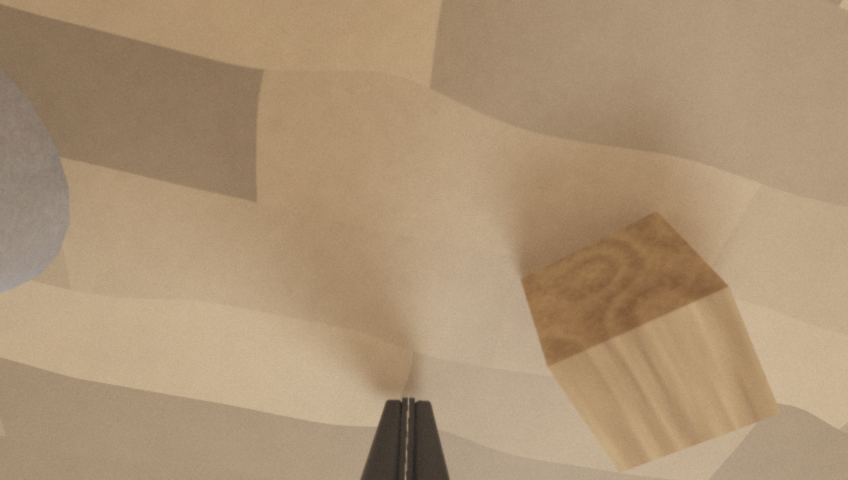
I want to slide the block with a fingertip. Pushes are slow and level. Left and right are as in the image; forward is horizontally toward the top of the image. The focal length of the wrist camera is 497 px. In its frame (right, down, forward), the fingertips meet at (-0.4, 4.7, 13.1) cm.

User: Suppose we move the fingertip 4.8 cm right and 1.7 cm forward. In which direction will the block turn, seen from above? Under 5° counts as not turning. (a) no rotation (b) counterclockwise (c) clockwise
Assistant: b
